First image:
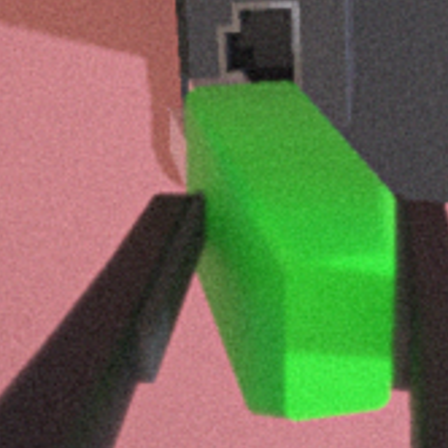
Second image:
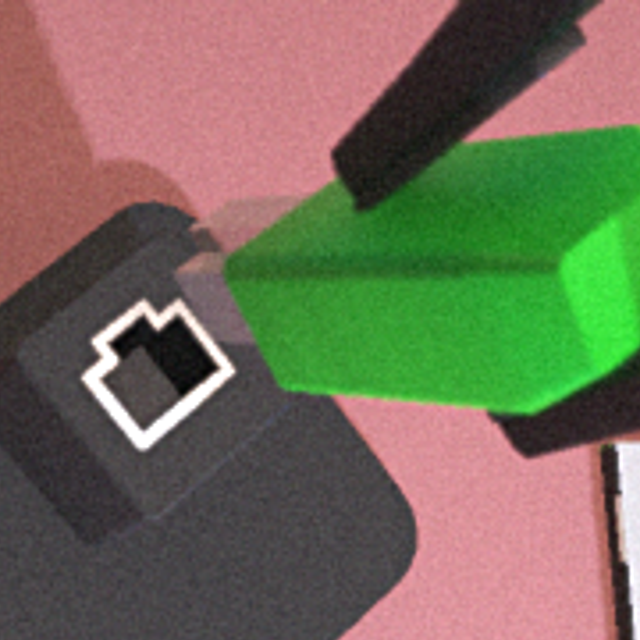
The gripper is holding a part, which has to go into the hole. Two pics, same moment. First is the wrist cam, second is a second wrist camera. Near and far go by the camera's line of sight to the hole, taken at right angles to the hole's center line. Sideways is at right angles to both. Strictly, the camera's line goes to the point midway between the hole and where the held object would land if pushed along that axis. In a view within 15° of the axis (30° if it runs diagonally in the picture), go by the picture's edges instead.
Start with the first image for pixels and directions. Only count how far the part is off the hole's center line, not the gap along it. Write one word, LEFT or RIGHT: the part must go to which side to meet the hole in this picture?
RIGHT
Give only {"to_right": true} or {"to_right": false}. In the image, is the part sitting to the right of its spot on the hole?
{"to_right": false}
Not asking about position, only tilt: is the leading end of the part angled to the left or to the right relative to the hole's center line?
left
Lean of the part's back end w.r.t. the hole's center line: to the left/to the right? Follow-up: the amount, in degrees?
16 degrees right
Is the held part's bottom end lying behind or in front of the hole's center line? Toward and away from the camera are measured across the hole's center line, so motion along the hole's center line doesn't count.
behind
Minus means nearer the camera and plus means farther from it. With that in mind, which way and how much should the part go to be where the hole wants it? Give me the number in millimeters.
-1.7 mm
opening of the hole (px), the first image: (267, 51)
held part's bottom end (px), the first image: (217, 125)
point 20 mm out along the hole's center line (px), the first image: (251, 90)
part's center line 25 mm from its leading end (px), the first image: (262, 203)
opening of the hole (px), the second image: (160, 374)
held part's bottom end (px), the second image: (237, 272)
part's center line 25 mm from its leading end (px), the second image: (399, 271)
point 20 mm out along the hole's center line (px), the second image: (219, 327)
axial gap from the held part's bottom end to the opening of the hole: 31.9 mm
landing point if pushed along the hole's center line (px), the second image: (140, 356)
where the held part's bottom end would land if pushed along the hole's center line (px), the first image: (248, 56)
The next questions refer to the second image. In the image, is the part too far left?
Yes
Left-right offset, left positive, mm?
2.3 mm
